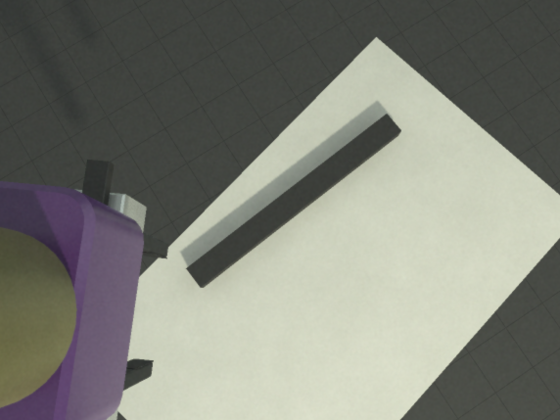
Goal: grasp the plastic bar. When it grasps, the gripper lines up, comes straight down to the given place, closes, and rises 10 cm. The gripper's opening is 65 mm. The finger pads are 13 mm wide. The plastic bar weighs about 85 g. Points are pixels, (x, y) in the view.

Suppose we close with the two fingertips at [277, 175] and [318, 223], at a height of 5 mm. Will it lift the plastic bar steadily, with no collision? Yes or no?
Yes
